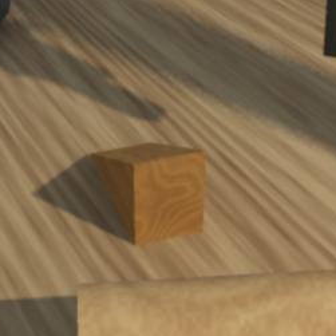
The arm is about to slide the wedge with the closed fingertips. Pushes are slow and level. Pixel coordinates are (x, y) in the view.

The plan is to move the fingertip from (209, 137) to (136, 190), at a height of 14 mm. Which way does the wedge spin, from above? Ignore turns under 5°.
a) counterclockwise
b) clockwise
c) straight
a
